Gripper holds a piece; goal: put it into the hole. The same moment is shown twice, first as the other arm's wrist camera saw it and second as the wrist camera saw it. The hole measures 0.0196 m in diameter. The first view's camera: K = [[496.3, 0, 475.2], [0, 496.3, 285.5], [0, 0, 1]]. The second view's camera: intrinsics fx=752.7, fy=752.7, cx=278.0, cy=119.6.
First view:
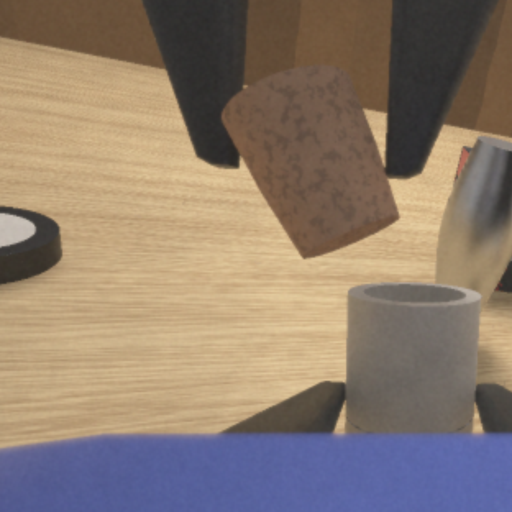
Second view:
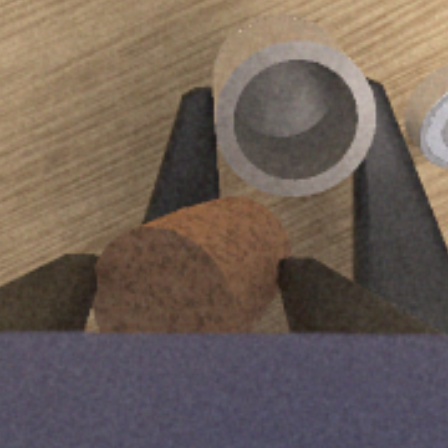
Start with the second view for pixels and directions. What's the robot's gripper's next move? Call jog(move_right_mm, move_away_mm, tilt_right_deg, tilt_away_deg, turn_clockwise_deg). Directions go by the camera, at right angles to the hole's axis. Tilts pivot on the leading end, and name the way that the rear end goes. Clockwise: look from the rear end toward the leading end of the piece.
jog(12.6, -13.9, 25, 13, 0)
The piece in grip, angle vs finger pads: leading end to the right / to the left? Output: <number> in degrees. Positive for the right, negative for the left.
27.5
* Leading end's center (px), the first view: (352, 237)
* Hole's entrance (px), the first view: (415, 292)
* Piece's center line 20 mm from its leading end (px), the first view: (296, 117)
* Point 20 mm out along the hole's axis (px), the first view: (420, 187)
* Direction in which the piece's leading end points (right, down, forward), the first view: [0.41, 0.91, 0.06]
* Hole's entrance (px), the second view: (296, 121)
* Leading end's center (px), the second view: (239, 249)
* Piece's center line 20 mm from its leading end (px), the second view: (171, 300)
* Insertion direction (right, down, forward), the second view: [-0.09, -0.28, 0.95]
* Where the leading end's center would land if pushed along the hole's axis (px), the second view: (236, 218)
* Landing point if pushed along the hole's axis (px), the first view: (350, 307)
